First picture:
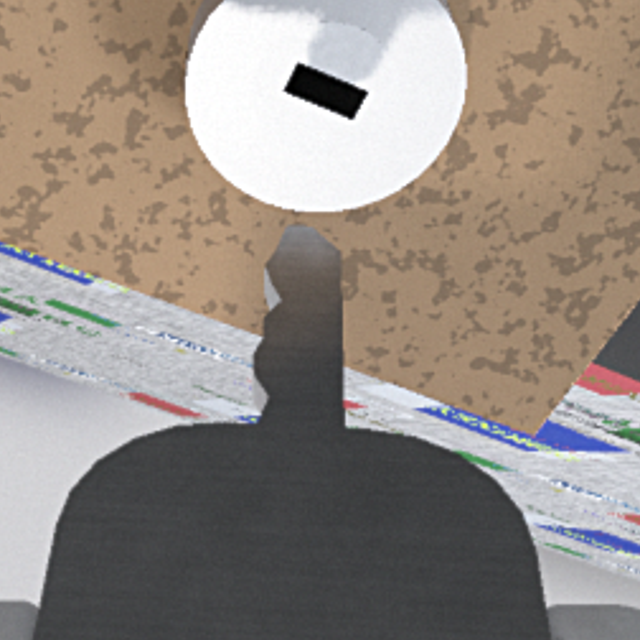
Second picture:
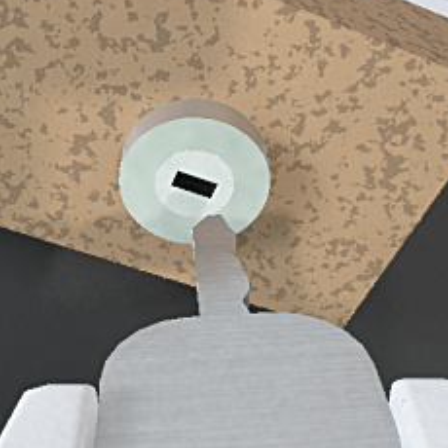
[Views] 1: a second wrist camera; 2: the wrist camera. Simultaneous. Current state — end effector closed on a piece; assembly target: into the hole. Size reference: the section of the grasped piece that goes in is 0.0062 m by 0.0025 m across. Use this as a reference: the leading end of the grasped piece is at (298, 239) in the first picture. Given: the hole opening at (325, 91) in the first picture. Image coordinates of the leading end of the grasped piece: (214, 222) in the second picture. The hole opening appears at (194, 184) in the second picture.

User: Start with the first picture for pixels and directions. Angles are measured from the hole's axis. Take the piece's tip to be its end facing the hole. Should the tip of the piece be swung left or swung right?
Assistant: It should be swung left.

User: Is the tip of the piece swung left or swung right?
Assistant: It's swung right.

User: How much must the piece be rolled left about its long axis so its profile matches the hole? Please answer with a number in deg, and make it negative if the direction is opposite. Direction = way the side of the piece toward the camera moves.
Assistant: -24

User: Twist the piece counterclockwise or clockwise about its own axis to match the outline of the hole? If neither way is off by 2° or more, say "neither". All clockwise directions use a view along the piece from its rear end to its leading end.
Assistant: Clockwise

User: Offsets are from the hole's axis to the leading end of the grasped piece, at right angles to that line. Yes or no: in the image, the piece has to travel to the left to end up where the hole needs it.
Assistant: No

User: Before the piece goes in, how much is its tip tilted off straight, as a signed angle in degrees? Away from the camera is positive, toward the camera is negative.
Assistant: -4°

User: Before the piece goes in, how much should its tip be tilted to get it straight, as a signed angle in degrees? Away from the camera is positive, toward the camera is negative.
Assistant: +4°

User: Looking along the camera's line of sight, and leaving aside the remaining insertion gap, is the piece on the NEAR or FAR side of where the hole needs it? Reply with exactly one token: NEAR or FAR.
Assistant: FAR

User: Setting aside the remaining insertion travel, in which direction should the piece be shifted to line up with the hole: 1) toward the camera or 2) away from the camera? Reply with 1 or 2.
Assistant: 1
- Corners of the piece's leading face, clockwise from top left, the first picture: (286, 225), (311, 226), (309, 253), (285, 252)
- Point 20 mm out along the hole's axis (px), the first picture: (345, 216)
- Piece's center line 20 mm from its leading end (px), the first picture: (294, 426)
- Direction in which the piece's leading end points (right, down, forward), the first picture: [0.07, -0.64, 0.76]
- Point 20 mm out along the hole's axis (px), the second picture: (193, 267)
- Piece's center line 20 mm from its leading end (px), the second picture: (227, 317)
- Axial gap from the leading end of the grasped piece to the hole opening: 16 mm
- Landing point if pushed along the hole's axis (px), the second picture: (212, 159)
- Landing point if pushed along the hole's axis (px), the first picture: (288, 138)

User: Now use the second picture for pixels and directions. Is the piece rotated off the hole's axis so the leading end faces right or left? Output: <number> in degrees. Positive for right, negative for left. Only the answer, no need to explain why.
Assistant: -3

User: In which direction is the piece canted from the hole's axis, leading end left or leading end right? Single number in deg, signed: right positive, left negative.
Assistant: -3
